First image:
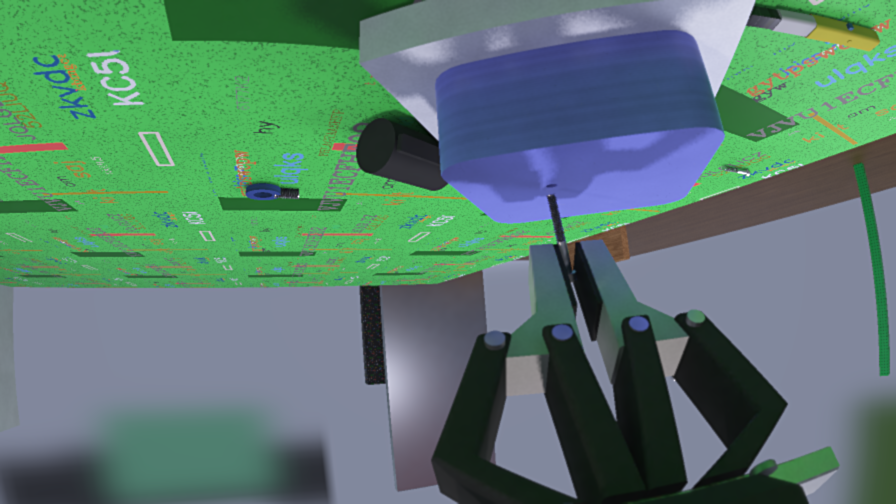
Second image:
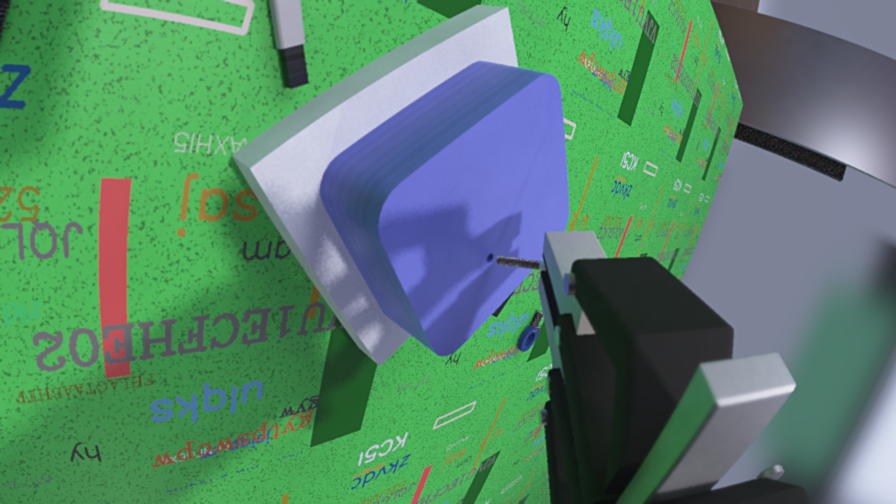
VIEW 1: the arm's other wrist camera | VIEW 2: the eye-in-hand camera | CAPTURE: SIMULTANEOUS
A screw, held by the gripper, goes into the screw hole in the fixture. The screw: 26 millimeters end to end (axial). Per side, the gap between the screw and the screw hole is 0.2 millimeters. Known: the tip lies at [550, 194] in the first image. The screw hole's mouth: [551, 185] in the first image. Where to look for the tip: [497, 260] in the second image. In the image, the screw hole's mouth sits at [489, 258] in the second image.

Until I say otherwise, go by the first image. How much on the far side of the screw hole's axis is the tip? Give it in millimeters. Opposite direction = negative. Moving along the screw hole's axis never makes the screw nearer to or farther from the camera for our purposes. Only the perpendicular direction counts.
1.2
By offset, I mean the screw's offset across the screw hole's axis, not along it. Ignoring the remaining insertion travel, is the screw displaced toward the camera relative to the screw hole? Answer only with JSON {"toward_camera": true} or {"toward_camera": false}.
{"toward_camera": false}
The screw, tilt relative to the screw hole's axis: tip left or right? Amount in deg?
left, 6 deg
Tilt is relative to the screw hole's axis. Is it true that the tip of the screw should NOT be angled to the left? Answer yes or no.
yes
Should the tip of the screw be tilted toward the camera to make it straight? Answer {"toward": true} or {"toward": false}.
{"toward": false}
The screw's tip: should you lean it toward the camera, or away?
away
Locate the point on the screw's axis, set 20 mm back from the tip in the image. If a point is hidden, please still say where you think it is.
[565, 260]
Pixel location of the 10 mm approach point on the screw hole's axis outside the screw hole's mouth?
[556, 219]
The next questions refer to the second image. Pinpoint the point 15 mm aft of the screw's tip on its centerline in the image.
[543, 265]
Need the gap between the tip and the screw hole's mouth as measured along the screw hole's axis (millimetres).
2.2 mm
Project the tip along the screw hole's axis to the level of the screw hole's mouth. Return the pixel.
[492, 257]
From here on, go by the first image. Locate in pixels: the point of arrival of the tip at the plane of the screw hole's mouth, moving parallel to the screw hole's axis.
[549, 187]
